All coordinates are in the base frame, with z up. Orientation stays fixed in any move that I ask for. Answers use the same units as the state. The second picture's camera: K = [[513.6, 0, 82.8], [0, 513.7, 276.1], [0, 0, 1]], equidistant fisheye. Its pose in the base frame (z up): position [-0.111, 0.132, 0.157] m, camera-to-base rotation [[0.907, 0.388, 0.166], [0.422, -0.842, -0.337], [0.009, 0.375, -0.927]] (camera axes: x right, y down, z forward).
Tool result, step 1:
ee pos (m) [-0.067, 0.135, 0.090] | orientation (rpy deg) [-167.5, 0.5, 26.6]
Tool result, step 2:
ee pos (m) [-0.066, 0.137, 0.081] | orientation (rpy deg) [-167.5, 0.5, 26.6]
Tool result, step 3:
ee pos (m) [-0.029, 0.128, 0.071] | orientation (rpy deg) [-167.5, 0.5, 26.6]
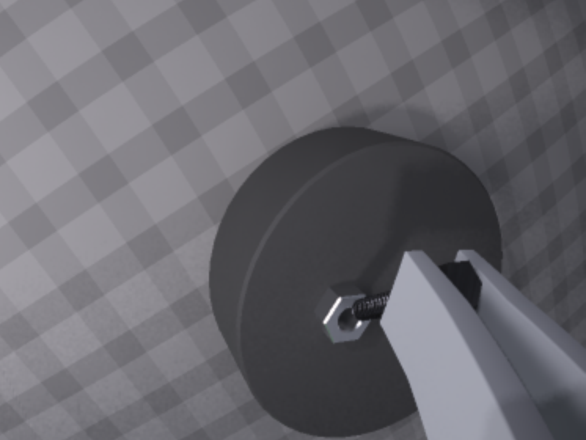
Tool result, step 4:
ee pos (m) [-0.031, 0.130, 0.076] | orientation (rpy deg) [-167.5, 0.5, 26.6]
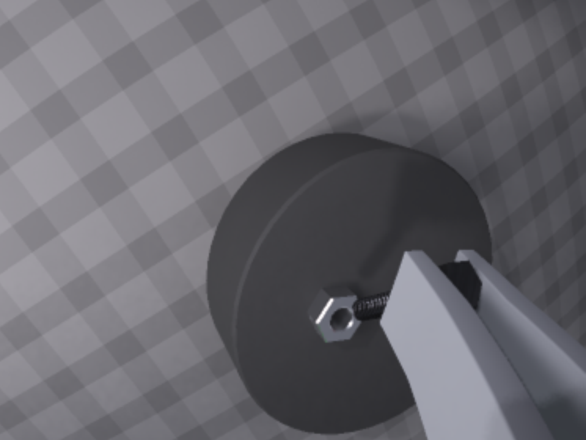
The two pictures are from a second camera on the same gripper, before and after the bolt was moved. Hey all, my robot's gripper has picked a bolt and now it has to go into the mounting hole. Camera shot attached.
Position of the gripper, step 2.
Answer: [-0.066, 0.137, 0.081]

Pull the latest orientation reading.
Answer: [-167.5, 0.5, 26.6]

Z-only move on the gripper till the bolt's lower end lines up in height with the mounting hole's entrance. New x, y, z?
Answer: [-0.031, 0.130, 0.067]
